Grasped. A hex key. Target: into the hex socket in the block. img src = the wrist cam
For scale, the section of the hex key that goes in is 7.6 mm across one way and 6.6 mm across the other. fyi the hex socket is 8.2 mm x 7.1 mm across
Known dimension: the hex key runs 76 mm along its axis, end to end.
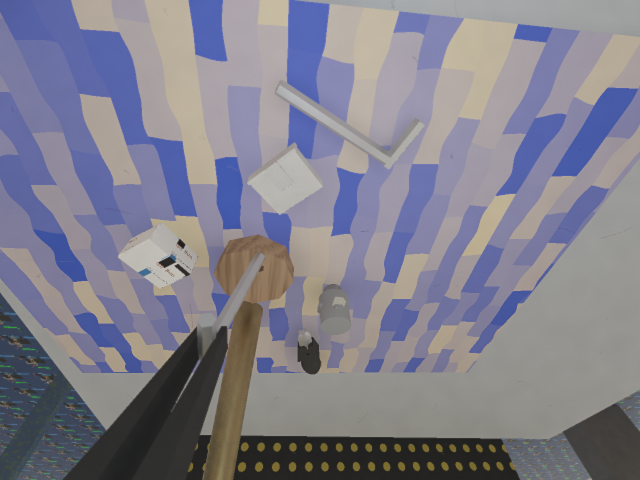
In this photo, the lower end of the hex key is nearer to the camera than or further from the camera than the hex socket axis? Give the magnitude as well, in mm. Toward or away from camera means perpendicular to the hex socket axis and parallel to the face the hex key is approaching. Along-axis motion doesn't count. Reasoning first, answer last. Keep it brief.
Tip at x=260, y=256, hex socket at x=258, y=268
Gap along the axis ≈ 0.7 mm
Pushed straight in, it lands at x=260, y=255
Its miss has a component of 12.6 px nearer to the camera
Scale that way ≈ 1.08 px/mm
Offset = 12.6 / 1.08 = 11.7 mm
Final answer: 11.7 mm nearer
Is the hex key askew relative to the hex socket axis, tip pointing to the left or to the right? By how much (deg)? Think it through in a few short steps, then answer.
Tip at x=260, y=256
50 mm back along its center line: x=227, y=315
If it were straight, that would be at x=249, y=319
The difference has a component of 22.1 px to the left
At about 1.96 px/mm, that's 22.1 / 1.96 = 11.3 mm
Its tail end leans asin(11.3 / 50) = 13° that way, so its tip points to the right
Final answer: 13° right
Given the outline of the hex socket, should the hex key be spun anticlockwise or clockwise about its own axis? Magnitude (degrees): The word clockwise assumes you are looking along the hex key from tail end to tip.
Hard to tell from this view: somewhere between 2° clockwise and 28° anticlockwise. A closer look or another angle would help.
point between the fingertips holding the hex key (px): x=214, y=334
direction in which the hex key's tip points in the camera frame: [0.18, -0.57, 0.80]
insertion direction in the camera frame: [-0.04, -0.62, 0.78]
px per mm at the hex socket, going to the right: 1.5
